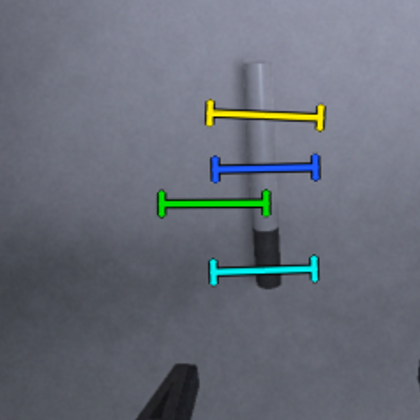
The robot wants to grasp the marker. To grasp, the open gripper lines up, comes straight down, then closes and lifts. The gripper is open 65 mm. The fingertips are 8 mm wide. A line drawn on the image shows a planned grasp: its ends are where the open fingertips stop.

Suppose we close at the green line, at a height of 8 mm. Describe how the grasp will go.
A finger hits the marker on the way in.
